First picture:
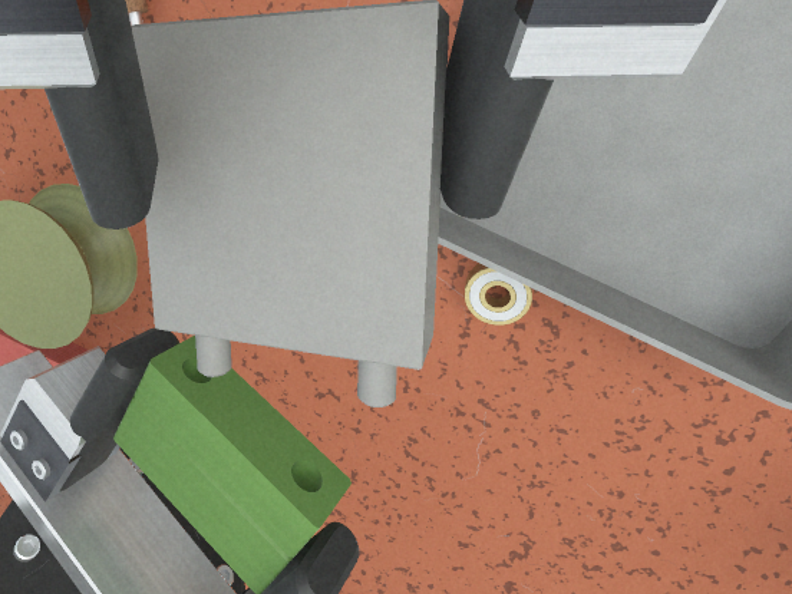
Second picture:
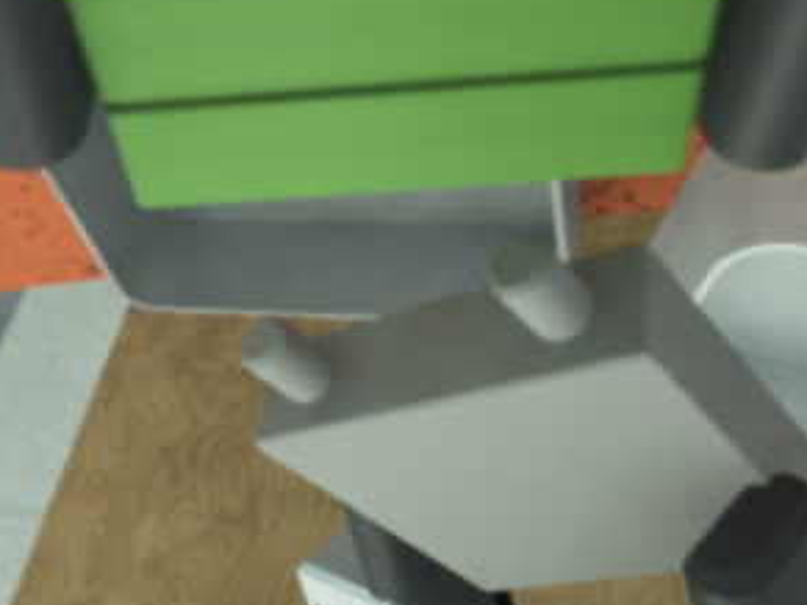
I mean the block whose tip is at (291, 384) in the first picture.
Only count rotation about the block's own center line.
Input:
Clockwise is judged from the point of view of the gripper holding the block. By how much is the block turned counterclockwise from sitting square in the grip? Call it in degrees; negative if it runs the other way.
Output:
-24

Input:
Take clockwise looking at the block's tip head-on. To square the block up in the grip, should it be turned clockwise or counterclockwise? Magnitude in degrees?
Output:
24° clockwise

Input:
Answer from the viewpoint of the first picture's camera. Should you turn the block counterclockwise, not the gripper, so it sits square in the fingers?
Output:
yes

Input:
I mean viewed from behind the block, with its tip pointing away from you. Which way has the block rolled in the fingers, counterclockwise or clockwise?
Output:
clockwise
